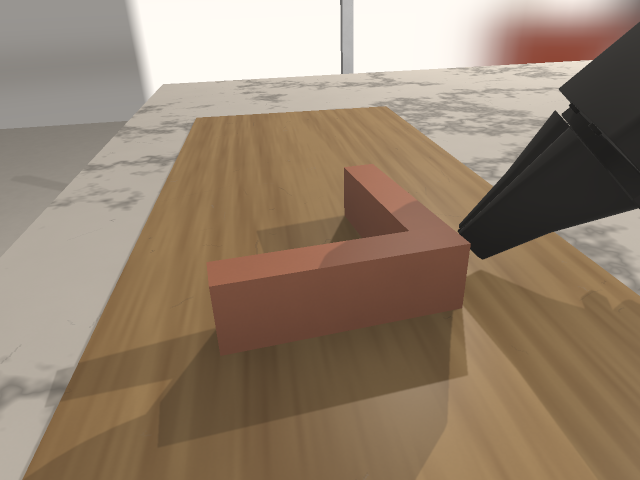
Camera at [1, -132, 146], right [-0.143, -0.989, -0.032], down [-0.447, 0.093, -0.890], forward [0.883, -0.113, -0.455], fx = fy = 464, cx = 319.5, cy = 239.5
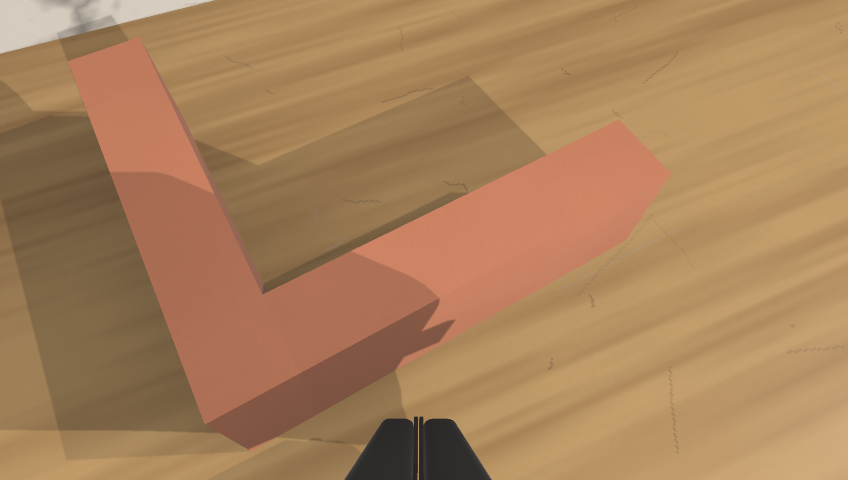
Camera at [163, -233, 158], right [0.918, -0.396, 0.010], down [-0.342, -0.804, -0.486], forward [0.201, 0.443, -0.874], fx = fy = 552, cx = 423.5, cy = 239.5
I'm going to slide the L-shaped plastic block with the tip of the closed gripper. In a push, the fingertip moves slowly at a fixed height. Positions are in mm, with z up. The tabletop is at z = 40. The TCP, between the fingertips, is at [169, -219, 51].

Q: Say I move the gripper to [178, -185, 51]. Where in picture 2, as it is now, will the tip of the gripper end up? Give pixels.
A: [391, 283]

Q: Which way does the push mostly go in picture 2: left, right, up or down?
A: up

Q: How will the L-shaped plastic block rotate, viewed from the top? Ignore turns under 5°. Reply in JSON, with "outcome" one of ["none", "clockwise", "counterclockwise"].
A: {"outcome": "counterclockwise"}

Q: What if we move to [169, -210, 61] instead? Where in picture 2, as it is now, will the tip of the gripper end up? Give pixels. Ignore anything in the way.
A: [397, 391]

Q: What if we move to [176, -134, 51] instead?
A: [312, 114]
